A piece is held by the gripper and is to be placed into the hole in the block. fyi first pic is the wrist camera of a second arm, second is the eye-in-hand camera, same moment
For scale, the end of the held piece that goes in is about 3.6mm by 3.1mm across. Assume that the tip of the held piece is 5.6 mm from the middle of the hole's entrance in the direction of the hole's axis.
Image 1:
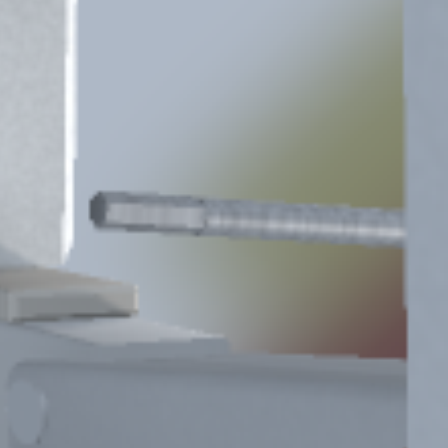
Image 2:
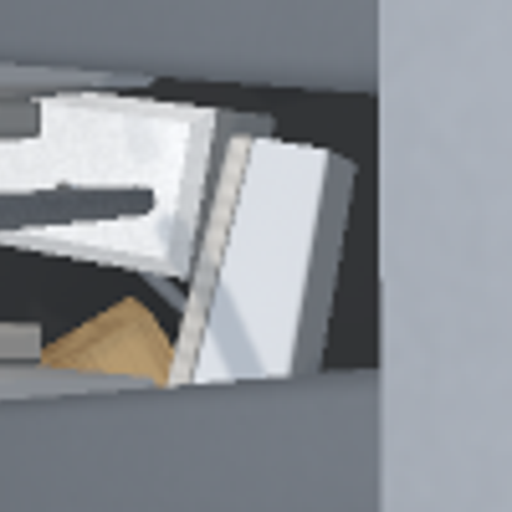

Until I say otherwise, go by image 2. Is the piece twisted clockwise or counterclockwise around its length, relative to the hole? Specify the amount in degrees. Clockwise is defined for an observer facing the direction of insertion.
Unclear from this view: probably between 17 deg clockwise and 22 deg counterclockwise. A closer look or another angle would help.
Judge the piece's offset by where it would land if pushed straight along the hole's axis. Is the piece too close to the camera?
Yes.
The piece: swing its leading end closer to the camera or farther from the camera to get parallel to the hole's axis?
Closer
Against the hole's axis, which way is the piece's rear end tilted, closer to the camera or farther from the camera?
Closer
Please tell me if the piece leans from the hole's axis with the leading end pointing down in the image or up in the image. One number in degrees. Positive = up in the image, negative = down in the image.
2
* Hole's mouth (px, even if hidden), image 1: [49, 96]
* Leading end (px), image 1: [96, 209]
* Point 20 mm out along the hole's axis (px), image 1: [248, 96]
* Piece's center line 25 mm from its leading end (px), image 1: [340, 224]
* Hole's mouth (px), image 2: [66, 199]
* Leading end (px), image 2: [141, 200]
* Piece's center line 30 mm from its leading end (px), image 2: [50, 207]
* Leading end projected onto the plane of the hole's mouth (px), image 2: [159, 201]
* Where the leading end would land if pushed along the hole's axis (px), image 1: [39, 210]
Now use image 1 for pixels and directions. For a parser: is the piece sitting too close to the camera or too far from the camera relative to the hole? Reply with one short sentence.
It is too far from the camera.
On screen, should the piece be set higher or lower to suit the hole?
higher
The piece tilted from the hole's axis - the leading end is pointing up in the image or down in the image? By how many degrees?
Up, 4 deg
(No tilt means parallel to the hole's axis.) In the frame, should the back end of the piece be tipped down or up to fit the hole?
up
